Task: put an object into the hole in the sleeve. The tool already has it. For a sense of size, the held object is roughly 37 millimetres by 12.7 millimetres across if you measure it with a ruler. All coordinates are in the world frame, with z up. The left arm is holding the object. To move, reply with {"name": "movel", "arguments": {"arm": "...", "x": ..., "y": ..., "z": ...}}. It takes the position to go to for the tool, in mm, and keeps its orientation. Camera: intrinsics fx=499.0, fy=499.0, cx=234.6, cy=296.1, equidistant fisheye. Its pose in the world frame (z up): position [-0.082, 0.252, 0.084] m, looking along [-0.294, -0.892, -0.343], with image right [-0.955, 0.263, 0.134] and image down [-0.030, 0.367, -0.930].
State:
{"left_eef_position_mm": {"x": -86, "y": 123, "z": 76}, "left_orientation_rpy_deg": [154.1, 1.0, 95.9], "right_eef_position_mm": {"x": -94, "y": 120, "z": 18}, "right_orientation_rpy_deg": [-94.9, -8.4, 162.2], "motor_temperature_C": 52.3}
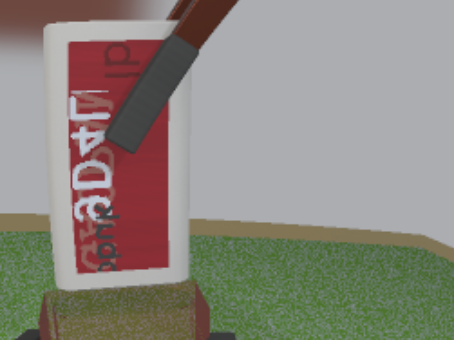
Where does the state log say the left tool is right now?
{"x": -86, "y": 123, "z": 76}

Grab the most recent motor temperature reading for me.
52.3 C

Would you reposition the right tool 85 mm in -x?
{"name": "movel", "arguments": {"arm": "right", "x": -179, "y": 120, "z": 18}}
